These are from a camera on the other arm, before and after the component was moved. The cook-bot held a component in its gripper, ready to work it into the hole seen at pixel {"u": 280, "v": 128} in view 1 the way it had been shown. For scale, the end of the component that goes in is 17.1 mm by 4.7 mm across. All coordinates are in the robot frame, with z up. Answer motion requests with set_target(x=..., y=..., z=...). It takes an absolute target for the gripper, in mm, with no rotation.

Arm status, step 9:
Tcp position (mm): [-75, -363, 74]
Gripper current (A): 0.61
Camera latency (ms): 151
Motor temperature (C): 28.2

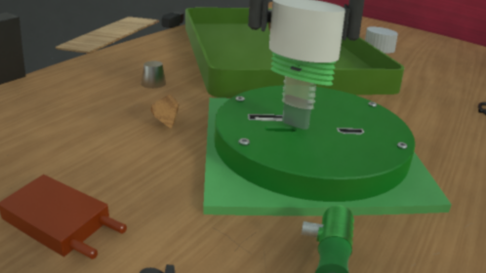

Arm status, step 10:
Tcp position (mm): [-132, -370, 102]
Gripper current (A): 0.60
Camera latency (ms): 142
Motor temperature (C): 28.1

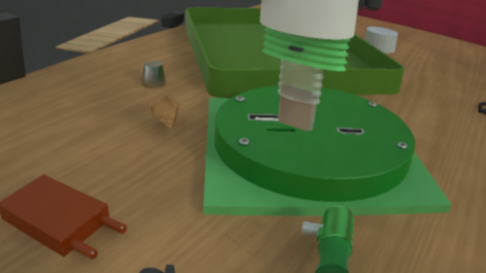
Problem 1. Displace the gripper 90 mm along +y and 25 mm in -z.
set_target(x=-132, y=-280, z=77)
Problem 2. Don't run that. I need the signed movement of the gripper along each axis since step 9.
[-57, -7, 28]
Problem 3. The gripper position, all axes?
[-132, -370, 102]
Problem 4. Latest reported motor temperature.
28.1 C
